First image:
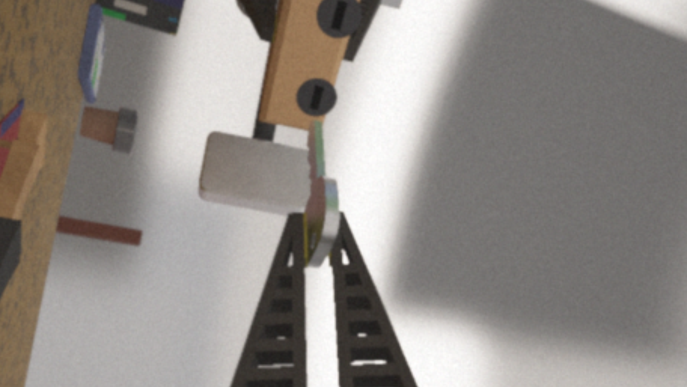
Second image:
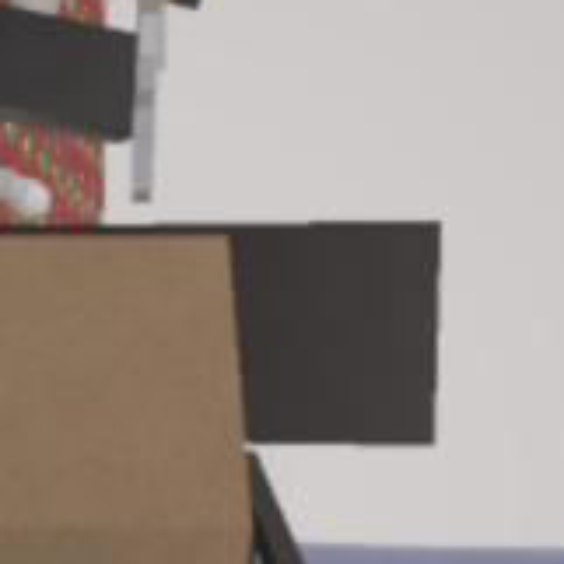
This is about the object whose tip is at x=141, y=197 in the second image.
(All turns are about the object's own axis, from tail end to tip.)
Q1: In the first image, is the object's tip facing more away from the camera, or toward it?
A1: Away

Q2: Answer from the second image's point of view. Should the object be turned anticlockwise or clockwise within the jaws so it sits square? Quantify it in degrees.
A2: 19.0° clockwise

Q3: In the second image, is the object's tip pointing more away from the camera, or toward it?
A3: Toward

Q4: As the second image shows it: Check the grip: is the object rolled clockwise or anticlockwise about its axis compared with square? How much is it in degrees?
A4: 19.0° anticlockwise
